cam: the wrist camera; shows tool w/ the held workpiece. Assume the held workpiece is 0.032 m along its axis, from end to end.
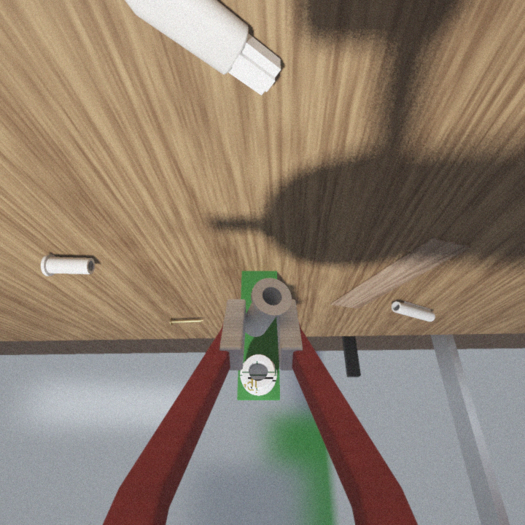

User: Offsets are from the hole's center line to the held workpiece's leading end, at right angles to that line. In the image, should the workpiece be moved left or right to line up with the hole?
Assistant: Right
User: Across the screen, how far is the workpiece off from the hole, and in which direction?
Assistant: 1.1 mm to the left
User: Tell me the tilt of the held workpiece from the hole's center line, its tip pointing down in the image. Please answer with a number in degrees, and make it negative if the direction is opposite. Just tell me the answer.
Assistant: 4
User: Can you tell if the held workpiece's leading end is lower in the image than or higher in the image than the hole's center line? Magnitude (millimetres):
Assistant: Higher, 11.3 mm
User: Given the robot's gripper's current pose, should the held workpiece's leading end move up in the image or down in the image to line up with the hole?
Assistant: Down
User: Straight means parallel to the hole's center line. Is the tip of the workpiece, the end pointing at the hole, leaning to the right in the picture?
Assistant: No
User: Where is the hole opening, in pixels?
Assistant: (258, 370)
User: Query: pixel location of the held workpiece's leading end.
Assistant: (254, 324)
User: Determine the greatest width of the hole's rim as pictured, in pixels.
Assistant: 20 px
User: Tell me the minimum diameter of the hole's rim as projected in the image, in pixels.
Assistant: 19 px
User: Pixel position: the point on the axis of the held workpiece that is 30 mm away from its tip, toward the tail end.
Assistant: (270, 297)
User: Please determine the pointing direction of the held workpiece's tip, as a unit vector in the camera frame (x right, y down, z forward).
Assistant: [-0.24, 0.53, 0.81]
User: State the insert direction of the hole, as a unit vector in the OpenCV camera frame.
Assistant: [0.00, 0.48, 0.88]
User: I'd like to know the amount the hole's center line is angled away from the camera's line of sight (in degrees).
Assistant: 9°
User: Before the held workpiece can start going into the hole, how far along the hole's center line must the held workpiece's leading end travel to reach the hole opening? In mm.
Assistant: Hard to tell when looking along the axis: about 59 to 81 mm. A side view would help.
